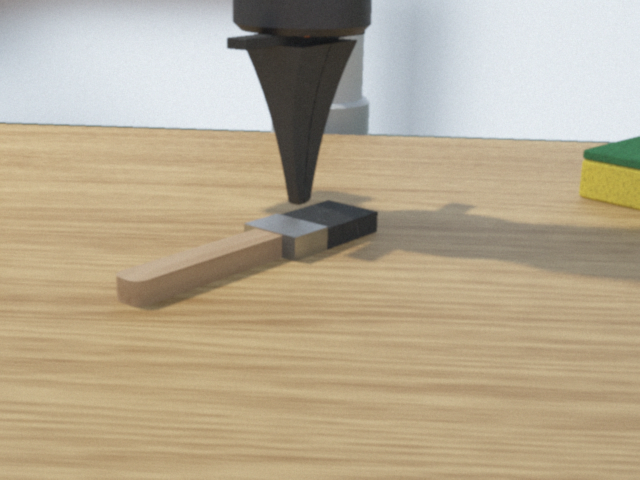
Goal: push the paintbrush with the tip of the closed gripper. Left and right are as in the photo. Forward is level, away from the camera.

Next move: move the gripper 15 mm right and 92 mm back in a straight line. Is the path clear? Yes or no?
No
